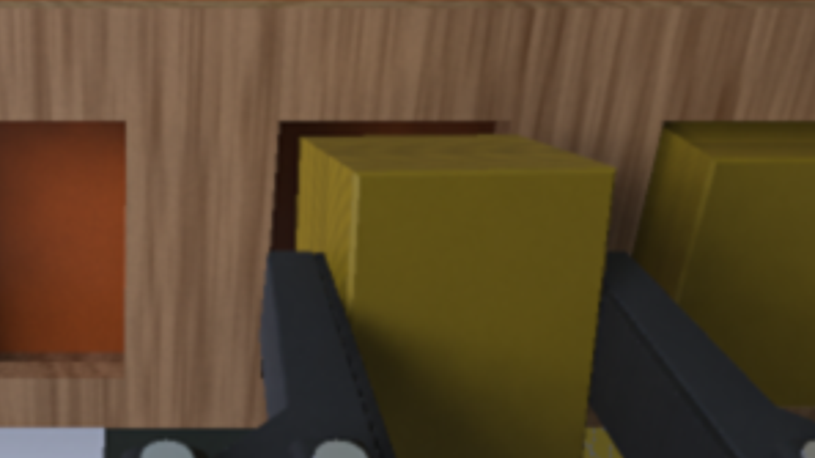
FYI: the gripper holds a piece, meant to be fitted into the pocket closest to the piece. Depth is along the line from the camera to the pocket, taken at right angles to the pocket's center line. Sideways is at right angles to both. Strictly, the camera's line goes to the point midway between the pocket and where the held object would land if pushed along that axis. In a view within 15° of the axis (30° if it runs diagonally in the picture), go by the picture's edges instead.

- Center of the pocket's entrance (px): (378, 257)
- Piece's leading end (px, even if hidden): (399, 276)
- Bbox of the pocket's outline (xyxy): [259, 121, 511, 378]
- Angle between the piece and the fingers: 17 degrees
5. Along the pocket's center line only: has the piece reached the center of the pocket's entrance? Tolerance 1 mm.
No
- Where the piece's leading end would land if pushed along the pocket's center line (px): (379, 242)
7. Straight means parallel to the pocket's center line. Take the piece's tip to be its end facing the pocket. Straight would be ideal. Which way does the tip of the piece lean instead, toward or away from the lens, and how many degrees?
Away from the lens, 8°
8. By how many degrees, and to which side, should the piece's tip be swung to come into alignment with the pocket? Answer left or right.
8 degrees, right
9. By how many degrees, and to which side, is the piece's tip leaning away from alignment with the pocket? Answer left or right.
8 degrees, left
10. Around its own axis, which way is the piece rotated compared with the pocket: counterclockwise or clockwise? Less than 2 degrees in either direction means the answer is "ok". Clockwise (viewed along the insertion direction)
ok
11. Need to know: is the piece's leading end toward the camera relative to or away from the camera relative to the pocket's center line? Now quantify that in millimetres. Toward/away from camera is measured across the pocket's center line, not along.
2.1 mm toward
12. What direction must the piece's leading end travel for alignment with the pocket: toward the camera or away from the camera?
Away
